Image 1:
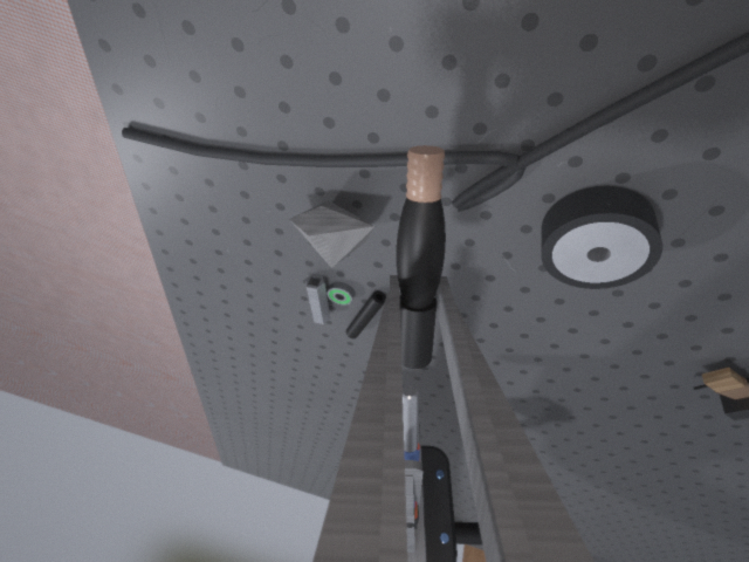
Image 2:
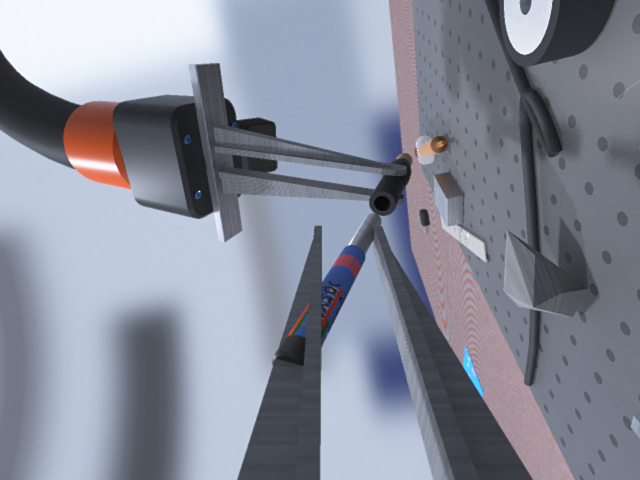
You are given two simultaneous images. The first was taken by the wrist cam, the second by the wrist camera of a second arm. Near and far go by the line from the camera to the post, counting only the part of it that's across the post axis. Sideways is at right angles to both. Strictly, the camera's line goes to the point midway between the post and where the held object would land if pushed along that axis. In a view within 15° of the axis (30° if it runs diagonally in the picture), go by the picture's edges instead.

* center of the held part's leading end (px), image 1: [414, 357]
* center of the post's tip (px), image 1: [409, 390]
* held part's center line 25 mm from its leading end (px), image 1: [417, 298]
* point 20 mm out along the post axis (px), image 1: [409, 349]
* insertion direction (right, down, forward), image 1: [0.04, 0.85, 0.52]
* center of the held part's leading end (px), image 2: [382, 203]
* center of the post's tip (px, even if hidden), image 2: [373, 220]
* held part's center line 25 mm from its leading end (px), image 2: [391, 185]
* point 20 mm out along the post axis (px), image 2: [382, 204]
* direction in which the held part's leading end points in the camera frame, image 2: [-0.33, 0.44, -0.83]
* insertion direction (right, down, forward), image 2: [-0.33, 0.41, -0.85]
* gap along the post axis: 16.2 mm
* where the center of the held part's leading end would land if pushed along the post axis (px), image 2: [374, 216]
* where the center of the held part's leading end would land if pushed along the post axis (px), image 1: [414, 389]
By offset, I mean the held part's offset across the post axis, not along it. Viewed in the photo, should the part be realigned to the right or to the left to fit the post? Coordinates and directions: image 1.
Left
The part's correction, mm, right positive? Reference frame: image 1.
-1.8 mm
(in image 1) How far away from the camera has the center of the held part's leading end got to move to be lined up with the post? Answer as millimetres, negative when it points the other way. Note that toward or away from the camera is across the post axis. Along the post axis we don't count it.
-0.4
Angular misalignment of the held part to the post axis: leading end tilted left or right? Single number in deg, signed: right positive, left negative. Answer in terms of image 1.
-2
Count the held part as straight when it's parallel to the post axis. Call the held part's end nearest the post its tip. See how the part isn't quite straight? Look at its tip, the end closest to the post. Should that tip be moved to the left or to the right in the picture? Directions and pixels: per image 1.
Right
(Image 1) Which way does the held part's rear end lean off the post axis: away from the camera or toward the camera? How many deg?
0°
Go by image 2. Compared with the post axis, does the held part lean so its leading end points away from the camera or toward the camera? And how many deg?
away, 2°
